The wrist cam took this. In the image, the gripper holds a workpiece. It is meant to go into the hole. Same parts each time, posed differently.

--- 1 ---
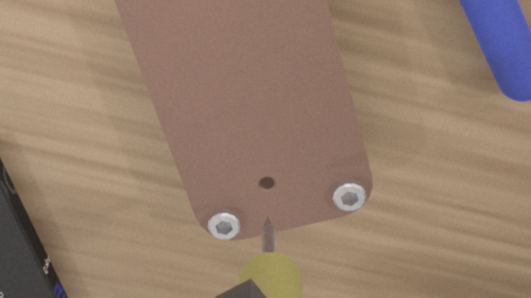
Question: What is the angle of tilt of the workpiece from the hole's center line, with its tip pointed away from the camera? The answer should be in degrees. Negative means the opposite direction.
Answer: 0

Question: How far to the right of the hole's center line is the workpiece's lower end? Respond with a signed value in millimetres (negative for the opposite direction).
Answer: 0

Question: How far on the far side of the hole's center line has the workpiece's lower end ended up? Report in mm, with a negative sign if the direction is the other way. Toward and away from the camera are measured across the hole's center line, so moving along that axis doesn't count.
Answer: 0

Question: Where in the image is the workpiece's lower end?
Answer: (267, 217)

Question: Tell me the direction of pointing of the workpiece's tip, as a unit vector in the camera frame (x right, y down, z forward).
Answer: [0.00, -0.39, 0.92]

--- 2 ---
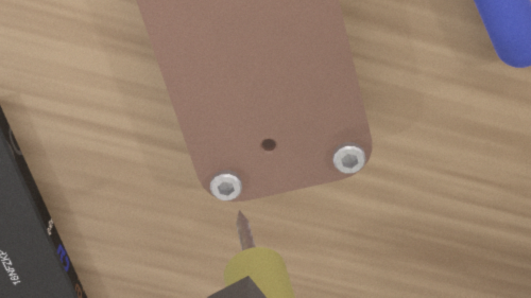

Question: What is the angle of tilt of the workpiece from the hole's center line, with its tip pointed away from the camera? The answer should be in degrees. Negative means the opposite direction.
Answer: -2

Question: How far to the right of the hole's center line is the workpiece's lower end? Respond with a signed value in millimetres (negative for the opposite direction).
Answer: -6

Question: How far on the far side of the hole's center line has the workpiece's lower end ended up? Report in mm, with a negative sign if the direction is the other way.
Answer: 4

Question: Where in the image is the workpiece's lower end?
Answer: (239, 211)

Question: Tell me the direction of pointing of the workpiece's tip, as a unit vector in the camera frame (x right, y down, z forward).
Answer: [-0.17, -0.41, 0.89]

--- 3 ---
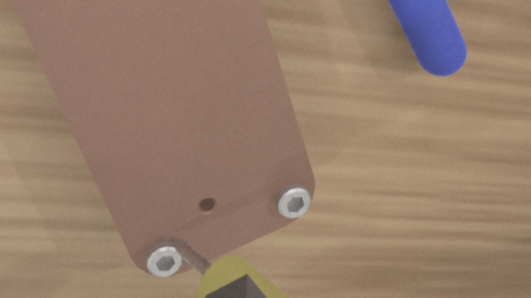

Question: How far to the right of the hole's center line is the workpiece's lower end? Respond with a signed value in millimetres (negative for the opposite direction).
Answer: -8

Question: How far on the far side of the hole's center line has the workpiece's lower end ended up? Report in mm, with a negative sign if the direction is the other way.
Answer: 2

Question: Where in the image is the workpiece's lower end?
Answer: (170, 237)

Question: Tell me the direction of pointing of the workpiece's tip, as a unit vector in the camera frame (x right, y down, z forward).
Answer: [-0.61, -0.27, 0.75]

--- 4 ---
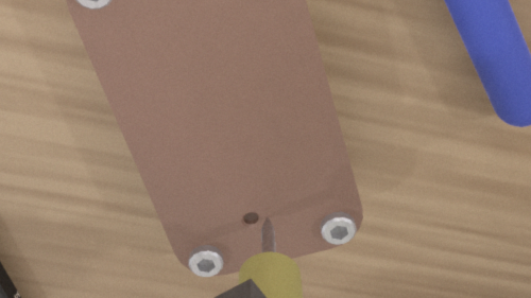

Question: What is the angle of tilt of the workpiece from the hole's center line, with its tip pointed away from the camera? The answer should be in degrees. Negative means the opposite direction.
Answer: 4

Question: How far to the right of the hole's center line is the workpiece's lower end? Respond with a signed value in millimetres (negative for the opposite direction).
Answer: 3

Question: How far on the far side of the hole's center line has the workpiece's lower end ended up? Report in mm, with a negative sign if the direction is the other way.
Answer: 0

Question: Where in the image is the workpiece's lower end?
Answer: (267, 217)

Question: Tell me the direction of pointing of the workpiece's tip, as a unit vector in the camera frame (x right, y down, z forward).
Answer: [0.00, -0.39, 0.92]

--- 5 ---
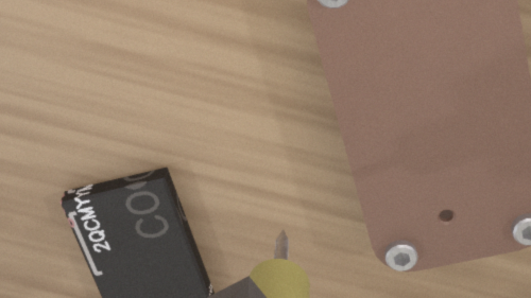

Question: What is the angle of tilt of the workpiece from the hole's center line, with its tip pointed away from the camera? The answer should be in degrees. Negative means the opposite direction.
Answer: 3

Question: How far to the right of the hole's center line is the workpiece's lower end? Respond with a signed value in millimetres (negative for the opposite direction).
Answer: -32

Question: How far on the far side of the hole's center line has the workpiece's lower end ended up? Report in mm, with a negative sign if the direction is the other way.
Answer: -11

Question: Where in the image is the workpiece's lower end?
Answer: (283, 230)

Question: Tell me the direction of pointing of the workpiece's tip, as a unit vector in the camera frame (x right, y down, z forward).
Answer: [0.09, -0.32, 0.94]

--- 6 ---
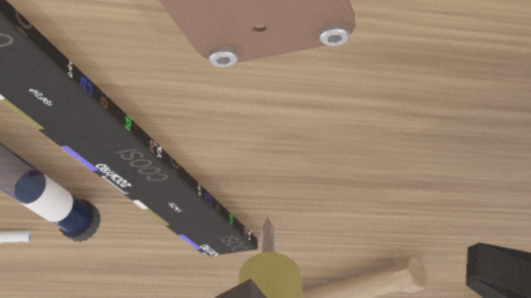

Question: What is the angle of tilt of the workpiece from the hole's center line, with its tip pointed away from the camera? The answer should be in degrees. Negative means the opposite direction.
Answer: 34

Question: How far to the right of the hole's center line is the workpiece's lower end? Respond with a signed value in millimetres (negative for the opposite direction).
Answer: -1

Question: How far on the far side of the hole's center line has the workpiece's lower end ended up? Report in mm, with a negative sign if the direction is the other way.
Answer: -2

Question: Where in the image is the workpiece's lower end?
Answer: (267, 217)

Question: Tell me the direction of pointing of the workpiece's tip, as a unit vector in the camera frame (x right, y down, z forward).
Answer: [0.00, -0.39, 0.92]

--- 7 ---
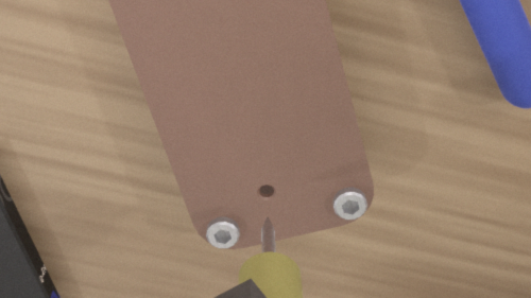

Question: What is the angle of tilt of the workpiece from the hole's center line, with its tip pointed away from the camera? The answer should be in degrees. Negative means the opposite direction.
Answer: 0

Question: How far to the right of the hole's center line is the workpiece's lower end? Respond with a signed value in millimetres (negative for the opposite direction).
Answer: 0

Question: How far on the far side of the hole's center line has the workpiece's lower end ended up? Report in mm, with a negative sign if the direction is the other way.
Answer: 0

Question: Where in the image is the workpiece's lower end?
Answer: (267, 217)

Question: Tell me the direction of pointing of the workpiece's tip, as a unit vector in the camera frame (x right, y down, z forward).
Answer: [0.00, -0.39, 0.92]

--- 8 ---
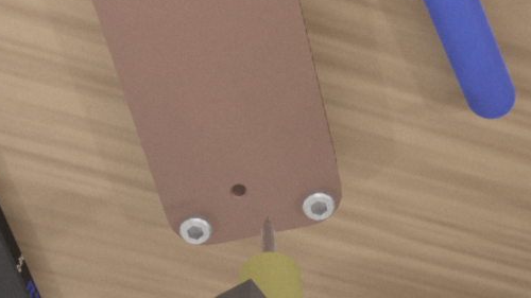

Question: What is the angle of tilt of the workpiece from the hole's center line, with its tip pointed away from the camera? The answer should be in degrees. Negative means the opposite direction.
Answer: 0

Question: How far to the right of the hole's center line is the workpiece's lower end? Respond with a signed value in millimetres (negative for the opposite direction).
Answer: 6

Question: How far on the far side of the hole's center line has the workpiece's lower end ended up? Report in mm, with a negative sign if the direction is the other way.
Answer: -3

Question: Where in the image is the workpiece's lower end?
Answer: (267, 217)

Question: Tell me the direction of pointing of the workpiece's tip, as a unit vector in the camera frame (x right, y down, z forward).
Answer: [0.00, -0.39, 0.92]
